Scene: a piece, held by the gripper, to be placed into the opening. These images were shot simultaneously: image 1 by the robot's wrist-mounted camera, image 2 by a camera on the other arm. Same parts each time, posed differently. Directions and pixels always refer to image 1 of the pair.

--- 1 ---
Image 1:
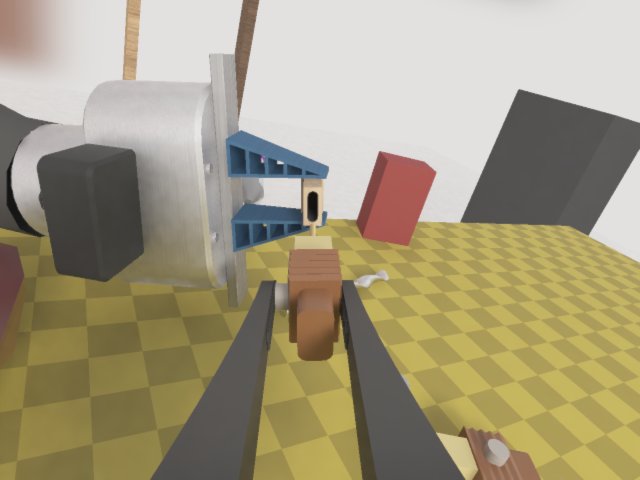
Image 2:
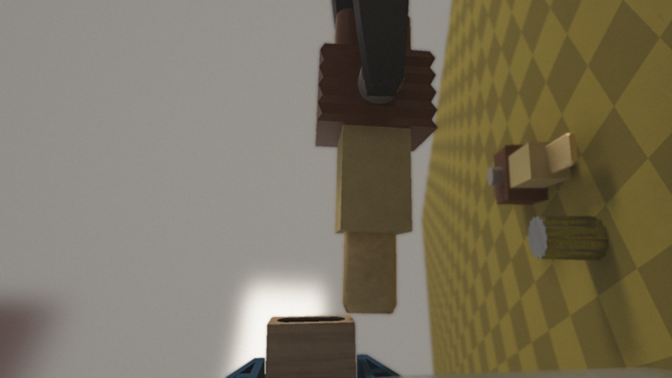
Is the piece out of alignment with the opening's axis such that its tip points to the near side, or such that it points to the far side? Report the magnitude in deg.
near side, 2.2 deg
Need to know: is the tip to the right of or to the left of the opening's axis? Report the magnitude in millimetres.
left, 0.6 mm
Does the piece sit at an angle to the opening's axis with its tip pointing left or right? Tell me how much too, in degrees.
0.0 deg
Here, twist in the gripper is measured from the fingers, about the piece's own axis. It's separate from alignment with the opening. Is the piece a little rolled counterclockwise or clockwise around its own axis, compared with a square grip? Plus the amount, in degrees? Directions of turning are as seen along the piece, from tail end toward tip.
0.0 deg
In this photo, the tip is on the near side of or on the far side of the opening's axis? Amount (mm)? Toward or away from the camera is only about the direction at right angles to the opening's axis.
far side, 13.4 mm
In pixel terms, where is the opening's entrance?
(312, 206)
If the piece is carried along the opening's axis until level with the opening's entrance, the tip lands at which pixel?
(312, 233)
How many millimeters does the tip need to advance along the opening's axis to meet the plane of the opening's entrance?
1.1 mm

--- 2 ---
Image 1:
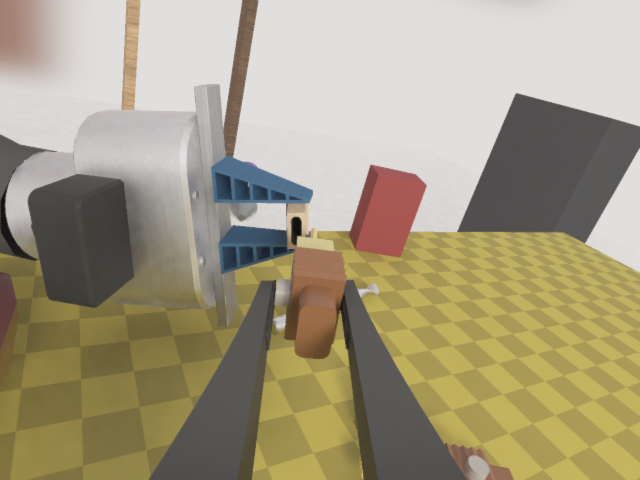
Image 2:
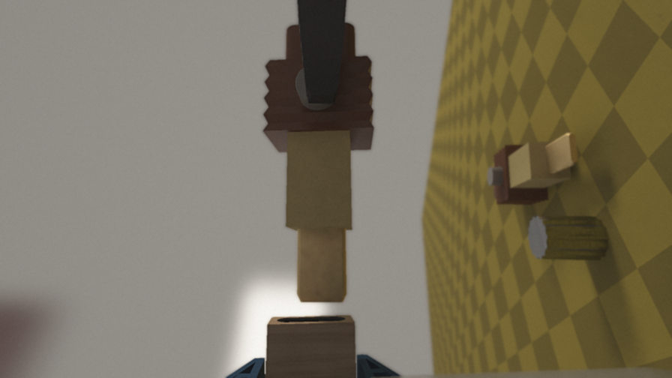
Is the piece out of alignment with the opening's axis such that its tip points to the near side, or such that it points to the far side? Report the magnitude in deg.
0.0 deg
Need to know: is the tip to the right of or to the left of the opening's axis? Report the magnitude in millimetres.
right, 7.8 mm
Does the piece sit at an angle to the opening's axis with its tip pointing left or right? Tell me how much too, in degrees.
0.0 deg
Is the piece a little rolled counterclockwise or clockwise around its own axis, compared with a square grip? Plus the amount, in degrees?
clockwise, 7.6 deg
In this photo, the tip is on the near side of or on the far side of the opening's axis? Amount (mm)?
far side, 2.4 mm
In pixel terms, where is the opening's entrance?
(296, 231)
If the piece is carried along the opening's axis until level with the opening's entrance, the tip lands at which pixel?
(312, 236)
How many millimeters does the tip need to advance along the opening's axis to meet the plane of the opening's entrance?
2.6 mm

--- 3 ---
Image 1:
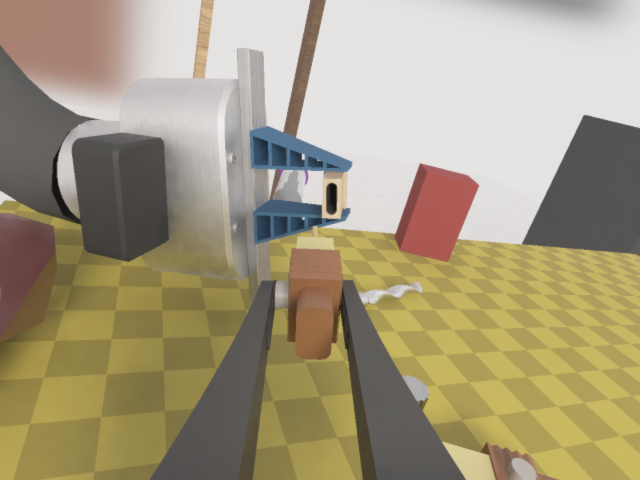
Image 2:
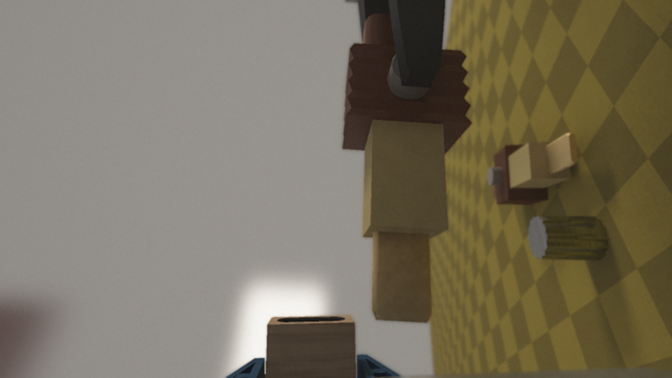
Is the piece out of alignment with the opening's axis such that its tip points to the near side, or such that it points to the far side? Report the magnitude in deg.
near side, 2.2 deg
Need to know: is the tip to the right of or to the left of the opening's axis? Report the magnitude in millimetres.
left, 2.2 mm
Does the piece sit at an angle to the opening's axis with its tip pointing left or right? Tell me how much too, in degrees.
left, 7.5 deg
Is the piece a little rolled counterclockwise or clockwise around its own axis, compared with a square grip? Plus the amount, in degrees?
clockwise, 2.3 deg
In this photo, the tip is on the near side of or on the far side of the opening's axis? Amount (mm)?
far side, 20.2 mm
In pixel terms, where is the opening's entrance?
(331, 199)
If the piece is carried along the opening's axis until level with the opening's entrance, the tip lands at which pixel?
(314, 236)
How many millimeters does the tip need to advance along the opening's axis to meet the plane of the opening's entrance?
0.6 mm

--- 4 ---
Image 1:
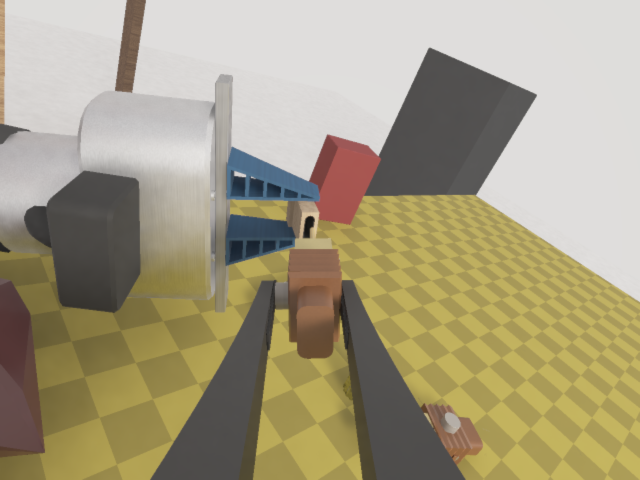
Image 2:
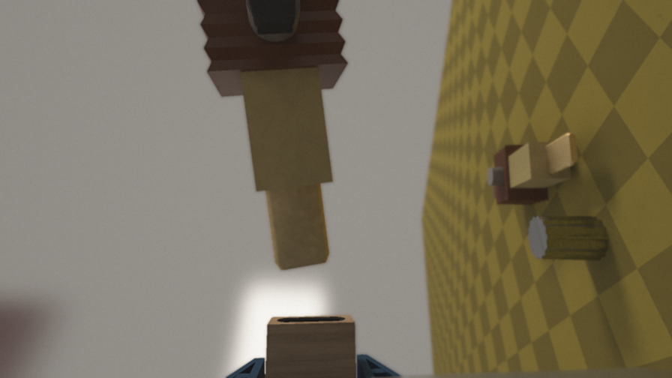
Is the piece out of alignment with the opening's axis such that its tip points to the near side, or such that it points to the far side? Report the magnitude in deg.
far side, 12.2 deg
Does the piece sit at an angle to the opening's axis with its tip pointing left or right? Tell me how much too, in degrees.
right, 7.8 deg
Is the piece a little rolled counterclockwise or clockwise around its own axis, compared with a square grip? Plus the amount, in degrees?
0.0 deg
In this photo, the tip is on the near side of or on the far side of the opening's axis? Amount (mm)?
near side, 2.0 mm
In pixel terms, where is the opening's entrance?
(308, 229)
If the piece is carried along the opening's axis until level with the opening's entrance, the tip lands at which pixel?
(307, 225)
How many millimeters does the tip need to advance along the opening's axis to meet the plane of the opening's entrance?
11.9 mm
